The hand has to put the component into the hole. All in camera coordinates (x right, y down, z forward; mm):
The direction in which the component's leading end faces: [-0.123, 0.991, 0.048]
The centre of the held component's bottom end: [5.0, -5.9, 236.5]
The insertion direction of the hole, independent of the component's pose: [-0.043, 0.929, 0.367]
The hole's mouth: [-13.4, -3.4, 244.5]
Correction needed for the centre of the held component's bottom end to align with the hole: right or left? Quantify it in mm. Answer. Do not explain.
18 mm left

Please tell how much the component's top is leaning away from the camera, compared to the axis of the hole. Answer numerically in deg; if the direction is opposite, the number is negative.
19

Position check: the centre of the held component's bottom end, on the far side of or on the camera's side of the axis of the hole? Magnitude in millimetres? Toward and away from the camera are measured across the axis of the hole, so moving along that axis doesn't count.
7 mm to the camera's side
